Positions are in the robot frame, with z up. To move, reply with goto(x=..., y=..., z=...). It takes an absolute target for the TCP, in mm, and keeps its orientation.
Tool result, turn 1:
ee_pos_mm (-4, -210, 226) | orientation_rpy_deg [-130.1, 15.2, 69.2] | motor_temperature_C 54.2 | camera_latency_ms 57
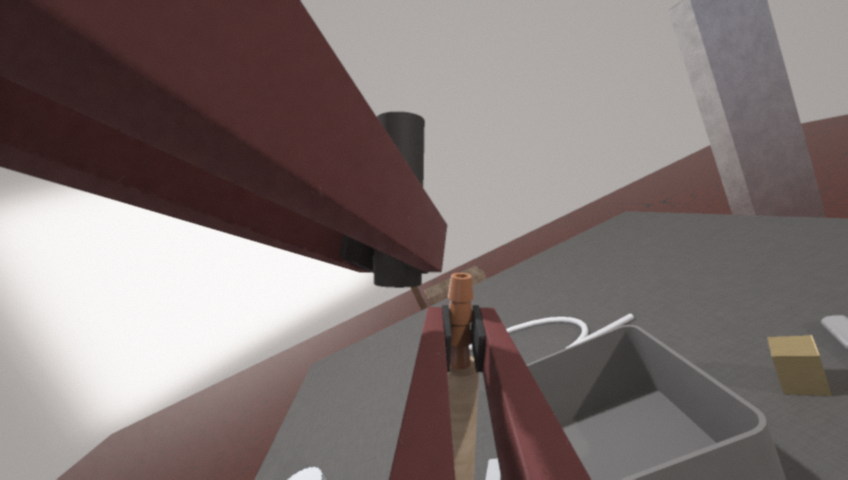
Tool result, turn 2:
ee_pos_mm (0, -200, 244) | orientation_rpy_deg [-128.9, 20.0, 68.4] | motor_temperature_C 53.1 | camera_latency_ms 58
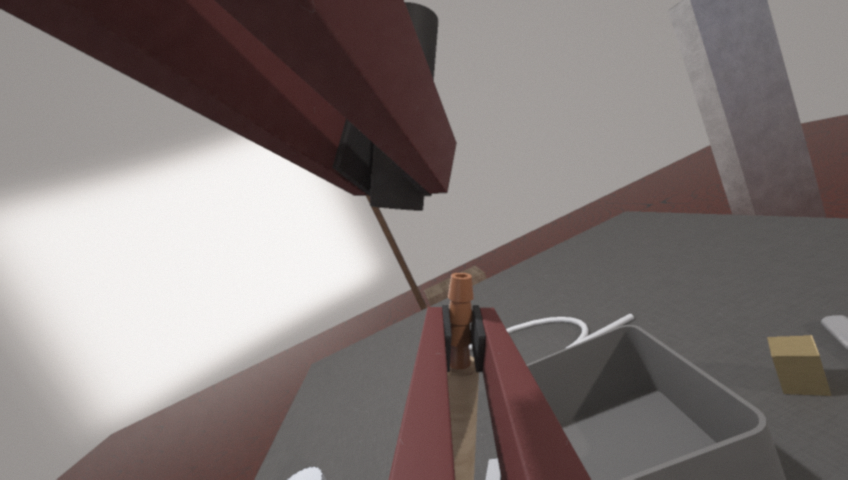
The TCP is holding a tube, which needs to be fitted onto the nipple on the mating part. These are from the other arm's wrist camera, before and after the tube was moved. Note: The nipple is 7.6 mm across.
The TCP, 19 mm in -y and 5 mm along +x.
goto(x=5, y=-219, z=244)

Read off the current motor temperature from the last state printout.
53.1 C
